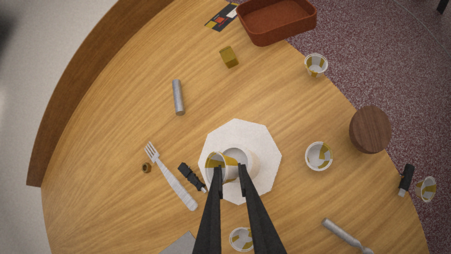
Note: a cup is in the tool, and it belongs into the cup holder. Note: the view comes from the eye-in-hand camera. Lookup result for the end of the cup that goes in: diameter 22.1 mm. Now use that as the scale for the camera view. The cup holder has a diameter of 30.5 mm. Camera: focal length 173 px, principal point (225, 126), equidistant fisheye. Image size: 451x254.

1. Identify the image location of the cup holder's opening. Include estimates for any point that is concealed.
(232, 162)

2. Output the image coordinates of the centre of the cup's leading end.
(231, 169)

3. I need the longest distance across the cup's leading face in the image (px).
23 px

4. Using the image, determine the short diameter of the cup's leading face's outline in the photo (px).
16 px

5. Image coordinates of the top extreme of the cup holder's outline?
(235, 147)

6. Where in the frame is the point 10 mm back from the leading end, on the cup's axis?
(222, 169)

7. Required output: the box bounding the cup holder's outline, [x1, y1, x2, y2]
[218, 147, 247, 178]

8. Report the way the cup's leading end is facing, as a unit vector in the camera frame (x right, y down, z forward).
[0.77, 0.15, 0.62]

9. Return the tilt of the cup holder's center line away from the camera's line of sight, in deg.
20°

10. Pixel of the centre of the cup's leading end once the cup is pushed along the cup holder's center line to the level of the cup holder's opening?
(233, 169)

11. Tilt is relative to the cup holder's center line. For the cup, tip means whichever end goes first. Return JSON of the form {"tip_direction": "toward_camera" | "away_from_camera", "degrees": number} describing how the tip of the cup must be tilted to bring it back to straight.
{"tip_direction": "away_from_camera", "degrees": 28}

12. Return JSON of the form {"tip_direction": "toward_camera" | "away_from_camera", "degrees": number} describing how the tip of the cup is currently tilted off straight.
{"tip_direction": "toward_camera", "degrees": 28}

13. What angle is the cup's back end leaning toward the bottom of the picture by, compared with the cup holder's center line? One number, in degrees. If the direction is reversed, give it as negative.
7

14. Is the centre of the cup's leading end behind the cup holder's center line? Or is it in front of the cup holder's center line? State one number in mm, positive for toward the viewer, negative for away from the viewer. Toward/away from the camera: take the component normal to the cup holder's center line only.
2.0
